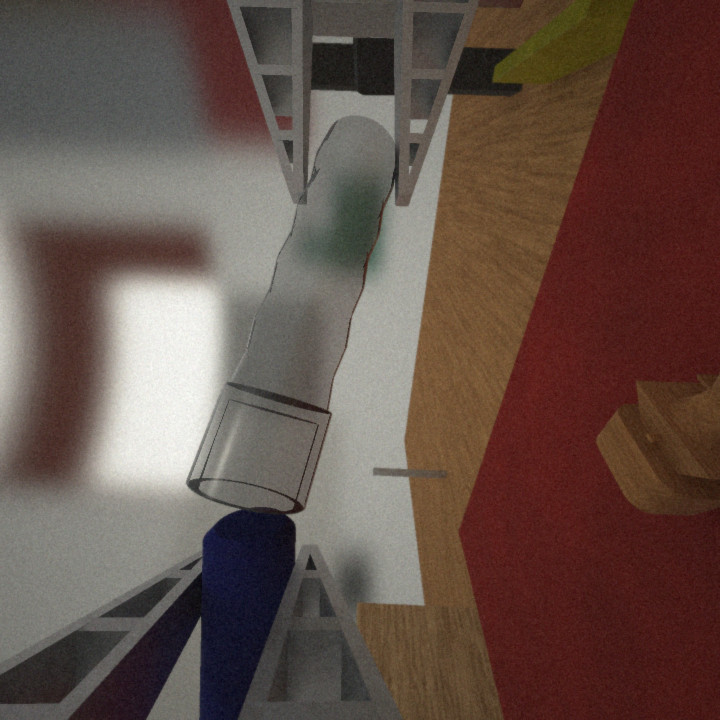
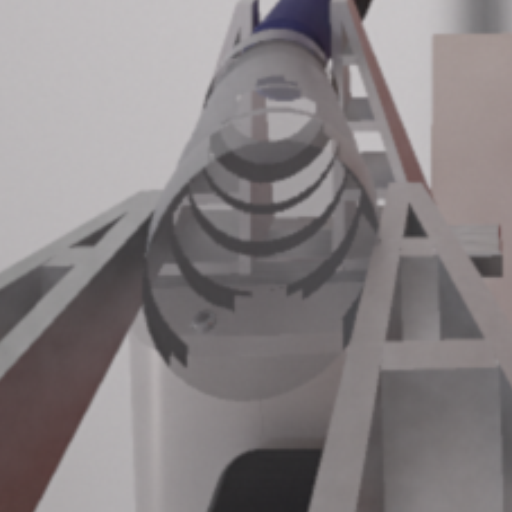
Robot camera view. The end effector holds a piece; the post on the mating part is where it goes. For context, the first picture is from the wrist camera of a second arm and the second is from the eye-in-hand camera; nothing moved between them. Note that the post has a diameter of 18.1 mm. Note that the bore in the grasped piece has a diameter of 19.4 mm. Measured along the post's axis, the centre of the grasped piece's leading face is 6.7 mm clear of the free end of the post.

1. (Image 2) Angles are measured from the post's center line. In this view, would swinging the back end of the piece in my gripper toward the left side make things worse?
No
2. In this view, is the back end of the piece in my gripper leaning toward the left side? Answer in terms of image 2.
No
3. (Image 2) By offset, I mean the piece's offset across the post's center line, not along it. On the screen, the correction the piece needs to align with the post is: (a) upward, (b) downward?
(a) upward
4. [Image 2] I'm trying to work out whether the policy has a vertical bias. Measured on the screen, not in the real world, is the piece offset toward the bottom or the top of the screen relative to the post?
Bottom
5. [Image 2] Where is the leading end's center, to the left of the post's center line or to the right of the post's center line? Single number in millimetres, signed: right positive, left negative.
0.1
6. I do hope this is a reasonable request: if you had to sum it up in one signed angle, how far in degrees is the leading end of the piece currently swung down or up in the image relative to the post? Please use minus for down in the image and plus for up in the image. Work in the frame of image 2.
-13.8°
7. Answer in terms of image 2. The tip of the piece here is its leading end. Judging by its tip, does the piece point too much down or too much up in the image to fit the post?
down
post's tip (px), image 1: [251, 522]
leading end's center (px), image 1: [248, 494]
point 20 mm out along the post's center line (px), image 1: [253, 425]
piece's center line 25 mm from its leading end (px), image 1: [287, 376]
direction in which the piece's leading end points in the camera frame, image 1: [-0.26, 0.93, -0.25]
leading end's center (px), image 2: [273, 89]
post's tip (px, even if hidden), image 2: [281, 63]
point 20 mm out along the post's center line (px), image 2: [253, 106]
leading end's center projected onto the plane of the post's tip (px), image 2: [281, 75]
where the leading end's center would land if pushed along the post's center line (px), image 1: [247, 528]
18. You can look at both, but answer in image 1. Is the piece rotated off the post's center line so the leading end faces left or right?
left
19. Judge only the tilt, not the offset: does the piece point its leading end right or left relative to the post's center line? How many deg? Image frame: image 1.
left, 18.0°
